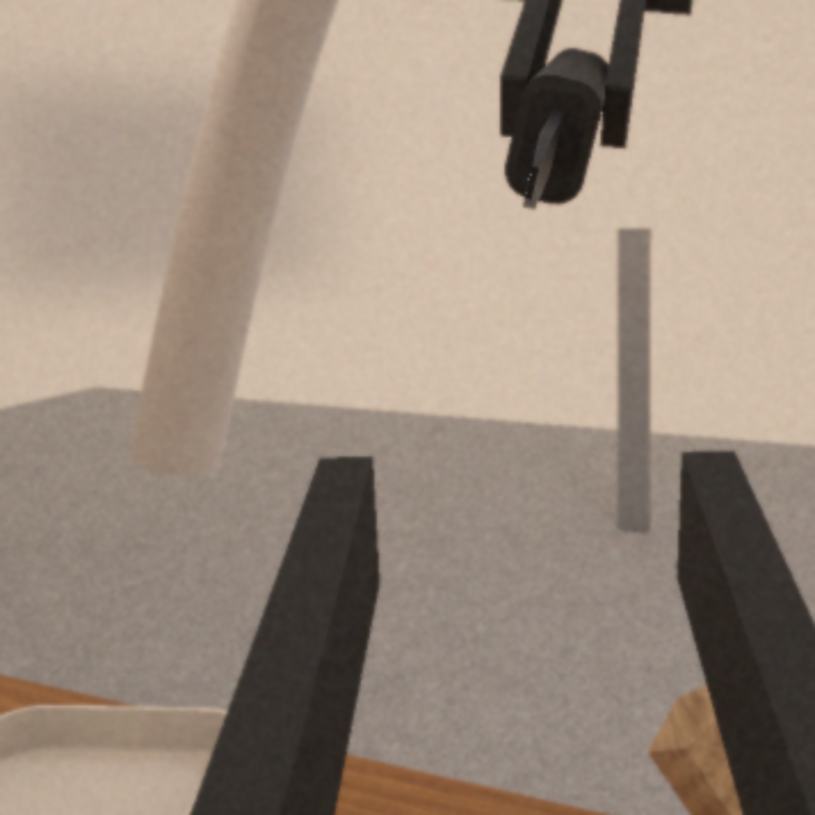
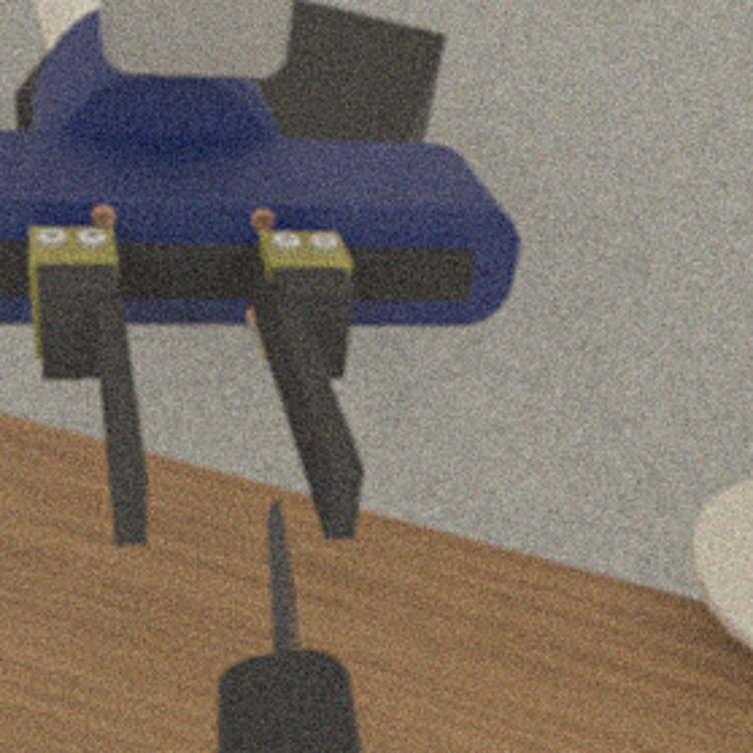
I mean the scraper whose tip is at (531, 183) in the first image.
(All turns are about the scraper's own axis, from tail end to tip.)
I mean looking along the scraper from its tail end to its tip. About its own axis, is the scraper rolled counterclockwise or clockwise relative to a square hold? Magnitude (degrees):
Counterclockwise, 8 degrees

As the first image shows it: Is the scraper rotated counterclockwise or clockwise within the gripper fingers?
Clockwise

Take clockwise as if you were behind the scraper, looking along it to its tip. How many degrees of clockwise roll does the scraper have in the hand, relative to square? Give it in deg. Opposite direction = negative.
-8

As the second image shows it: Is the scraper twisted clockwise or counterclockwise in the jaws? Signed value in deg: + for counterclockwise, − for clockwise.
8
